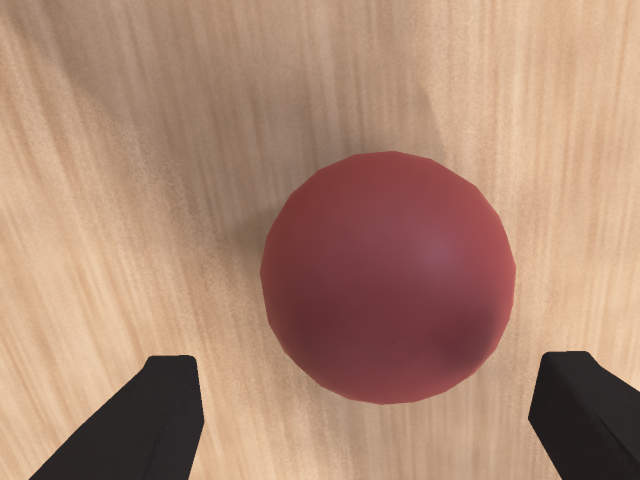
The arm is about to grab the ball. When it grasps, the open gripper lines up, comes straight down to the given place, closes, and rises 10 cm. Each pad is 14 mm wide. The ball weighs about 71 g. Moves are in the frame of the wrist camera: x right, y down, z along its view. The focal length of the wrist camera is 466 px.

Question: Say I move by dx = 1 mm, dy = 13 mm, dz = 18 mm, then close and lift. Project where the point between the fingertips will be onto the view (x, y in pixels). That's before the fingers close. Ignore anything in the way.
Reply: (365, 418)

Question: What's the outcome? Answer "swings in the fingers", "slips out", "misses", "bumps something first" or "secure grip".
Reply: slips out

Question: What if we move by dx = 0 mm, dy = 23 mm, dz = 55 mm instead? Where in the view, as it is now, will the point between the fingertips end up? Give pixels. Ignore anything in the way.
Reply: (349, 405)
